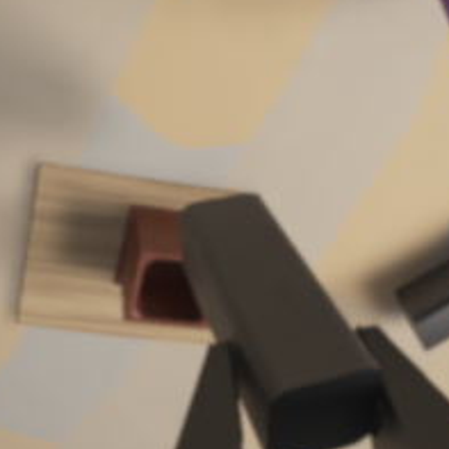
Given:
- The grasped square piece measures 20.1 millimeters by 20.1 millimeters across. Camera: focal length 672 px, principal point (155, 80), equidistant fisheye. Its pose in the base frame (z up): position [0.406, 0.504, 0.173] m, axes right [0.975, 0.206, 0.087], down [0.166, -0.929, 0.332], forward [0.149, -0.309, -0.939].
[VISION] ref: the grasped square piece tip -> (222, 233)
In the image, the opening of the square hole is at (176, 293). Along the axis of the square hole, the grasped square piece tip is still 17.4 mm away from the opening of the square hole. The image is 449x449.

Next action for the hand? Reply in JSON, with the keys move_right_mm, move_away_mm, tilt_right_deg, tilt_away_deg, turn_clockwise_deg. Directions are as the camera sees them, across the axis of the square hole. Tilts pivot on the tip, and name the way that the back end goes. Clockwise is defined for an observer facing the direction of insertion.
{"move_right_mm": -15.1, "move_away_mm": 27.7, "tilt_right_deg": -6, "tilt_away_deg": -1, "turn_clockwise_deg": 16}
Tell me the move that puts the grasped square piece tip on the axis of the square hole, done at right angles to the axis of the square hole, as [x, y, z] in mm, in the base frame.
[-2.1, -31.5, 0.0]
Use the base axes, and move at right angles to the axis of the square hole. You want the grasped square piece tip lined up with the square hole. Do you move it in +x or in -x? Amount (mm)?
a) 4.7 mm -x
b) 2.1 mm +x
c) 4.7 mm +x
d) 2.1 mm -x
d
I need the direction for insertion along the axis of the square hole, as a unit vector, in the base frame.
[0.00, 0.00, -1.00]
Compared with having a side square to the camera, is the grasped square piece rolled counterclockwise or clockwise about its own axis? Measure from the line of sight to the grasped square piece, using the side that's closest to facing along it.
clockwise
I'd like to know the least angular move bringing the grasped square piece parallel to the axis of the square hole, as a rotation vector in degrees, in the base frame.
[2, -6, 0]
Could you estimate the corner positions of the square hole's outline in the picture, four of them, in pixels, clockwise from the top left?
(146, 257), (222, 266), (203, 324), (131, 317)
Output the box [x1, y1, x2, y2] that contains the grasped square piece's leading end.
[178, 189, 263, 275]
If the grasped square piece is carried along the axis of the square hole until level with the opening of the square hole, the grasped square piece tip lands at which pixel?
(211, 197)
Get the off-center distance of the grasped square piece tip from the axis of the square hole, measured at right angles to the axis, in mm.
31.6 mm
